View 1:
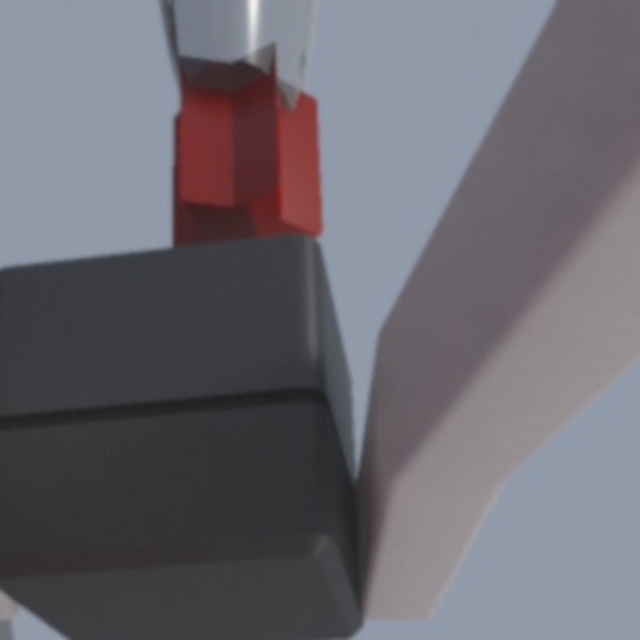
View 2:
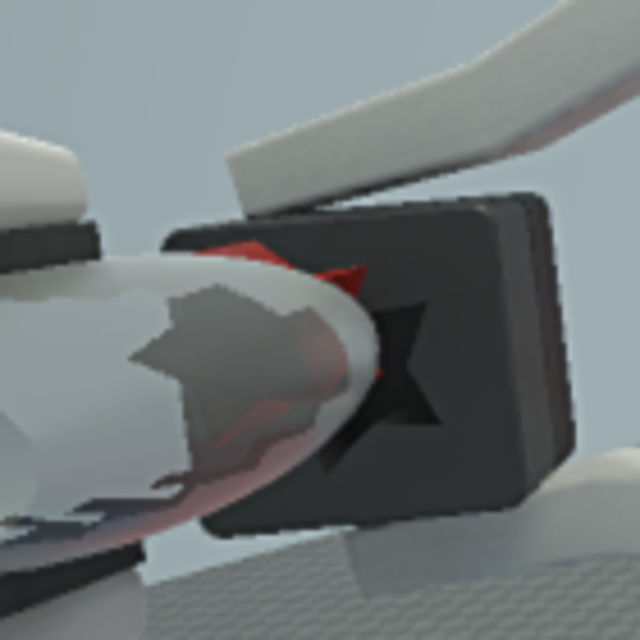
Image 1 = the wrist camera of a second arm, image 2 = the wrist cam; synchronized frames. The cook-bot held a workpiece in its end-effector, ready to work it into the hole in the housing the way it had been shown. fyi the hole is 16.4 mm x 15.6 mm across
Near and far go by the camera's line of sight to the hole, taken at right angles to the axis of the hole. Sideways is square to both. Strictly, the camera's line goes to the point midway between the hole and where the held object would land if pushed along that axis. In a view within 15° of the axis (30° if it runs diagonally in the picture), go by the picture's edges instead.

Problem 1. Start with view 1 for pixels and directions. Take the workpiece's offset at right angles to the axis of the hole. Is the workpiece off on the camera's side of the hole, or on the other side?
the camera's side
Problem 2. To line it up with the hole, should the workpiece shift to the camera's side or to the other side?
the other side
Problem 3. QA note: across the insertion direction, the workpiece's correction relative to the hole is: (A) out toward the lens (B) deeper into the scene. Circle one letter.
B
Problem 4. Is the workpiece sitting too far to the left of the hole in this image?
No
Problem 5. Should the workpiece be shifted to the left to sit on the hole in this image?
Yes
